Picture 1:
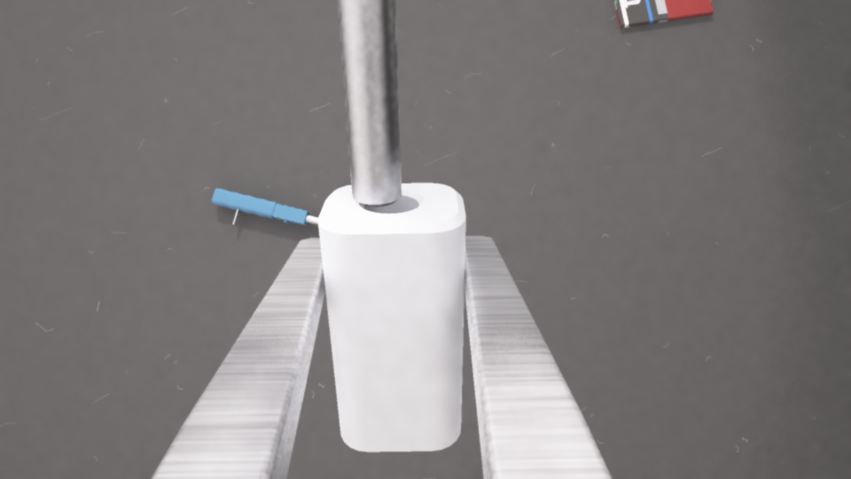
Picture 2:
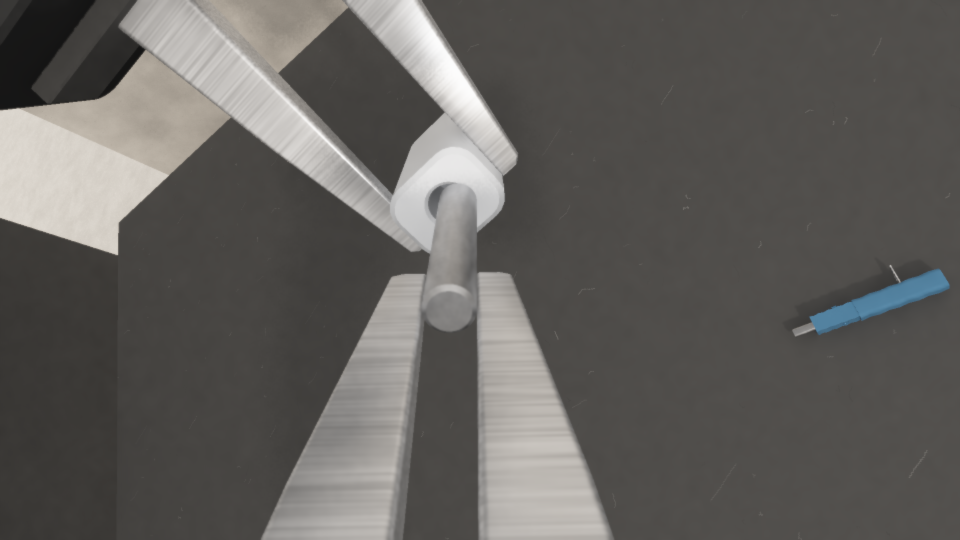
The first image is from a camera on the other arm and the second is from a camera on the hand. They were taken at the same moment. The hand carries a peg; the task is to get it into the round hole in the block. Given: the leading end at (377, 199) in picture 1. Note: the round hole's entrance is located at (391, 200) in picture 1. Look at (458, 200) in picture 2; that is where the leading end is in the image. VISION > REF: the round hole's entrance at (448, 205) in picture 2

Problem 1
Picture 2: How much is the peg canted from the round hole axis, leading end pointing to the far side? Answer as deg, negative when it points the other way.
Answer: 0
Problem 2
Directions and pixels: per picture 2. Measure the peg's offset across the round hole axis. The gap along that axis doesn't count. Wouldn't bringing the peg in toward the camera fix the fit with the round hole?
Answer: No
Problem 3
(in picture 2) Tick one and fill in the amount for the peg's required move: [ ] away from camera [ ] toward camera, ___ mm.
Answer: Away from camera, 2 mm
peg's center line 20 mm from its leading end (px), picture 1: (371, 92)
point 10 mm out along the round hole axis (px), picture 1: (389, 149)
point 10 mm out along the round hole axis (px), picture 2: (447, 219)
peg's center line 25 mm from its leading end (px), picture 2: (455, 238)
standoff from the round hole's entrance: 0 mm
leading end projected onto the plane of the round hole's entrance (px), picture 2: (458, 200)
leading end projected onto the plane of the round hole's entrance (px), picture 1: (377, 199)
